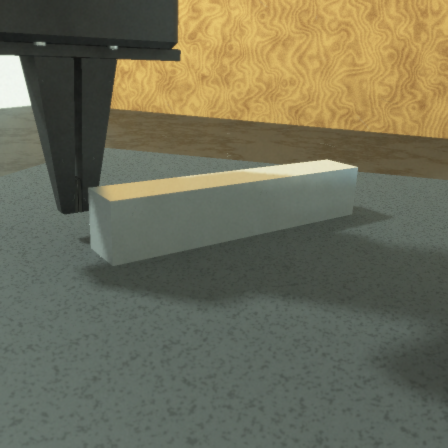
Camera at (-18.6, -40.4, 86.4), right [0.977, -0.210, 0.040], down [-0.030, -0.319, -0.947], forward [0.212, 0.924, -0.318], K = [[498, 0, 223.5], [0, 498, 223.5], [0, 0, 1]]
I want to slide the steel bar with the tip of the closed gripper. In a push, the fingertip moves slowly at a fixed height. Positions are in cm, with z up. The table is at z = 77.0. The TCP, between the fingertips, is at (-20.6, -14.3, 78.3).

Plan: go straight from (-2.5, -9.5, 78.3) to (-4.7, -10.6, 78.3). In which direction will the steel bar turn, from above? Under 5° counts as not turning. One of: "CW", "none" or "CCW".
none
